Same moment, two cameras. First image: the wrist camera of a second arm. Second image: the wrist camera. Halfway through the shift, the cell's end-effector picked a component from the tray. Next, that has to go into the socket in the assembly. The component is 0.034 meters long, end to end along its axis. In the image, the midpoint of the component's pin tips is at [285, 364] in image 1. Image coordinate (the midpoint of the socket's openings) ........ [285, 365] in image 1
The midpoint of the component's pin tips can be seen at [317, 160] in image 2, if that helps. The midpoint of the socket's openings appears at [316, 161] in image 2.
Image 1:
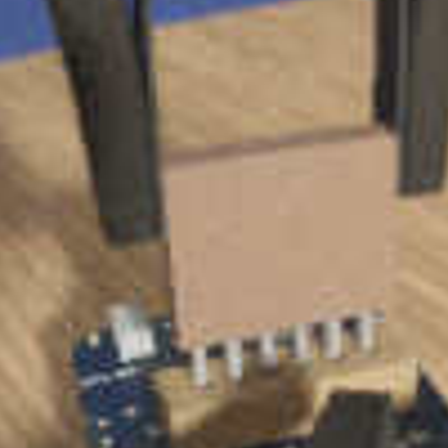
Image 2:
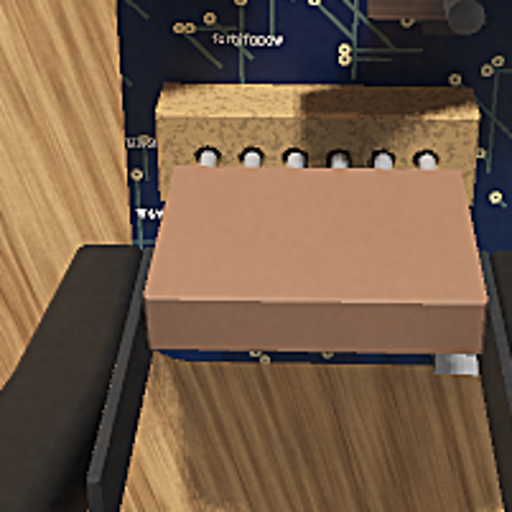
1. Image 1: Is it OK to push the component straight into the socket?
Yes. It's lined up and straight, so push it straight in.
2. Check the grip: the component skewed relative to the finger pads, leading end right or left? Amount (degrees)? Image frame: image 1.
0°
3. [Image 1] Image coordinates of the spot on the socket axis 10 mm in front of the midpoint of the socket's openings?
[282, 306]
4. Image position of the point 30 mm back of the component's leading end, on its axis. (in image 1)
[277, 174]
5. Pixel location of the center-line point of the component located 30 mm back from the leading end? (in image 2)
[315, 300]
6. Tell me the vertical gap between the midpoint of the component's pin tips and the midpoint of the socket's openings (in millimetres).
0 mm
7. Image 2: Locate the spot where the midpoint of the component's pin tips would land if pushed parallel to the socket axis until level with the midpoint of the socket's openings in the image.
[317, 160]
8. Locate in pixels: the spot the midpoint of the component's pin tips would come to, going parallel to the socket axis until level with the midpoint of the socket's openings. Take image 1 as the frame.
[285, 365]
